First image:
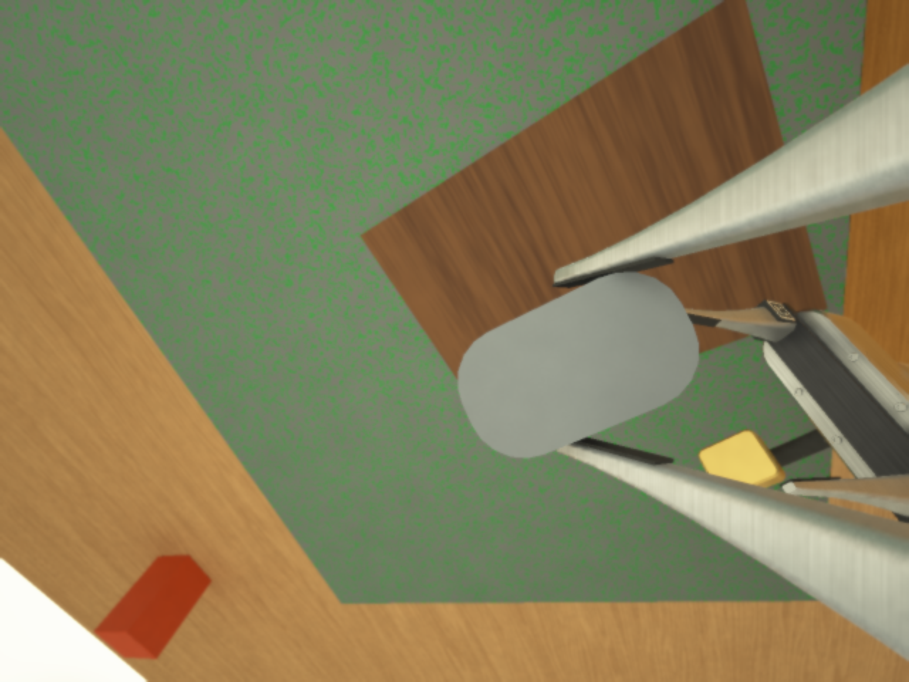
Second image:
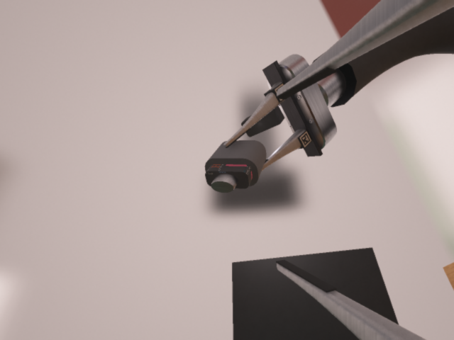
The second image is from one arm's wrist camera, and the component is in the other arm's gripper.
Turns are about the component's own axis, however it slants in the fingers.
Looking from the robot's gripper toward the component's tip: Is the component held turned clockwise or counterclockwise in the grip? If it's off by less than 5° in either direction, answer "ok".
Counterclockwise
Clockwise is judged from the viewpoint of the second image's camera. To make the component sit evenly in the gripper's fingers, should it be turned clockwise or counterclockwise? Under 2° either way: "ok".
Counterclockwise
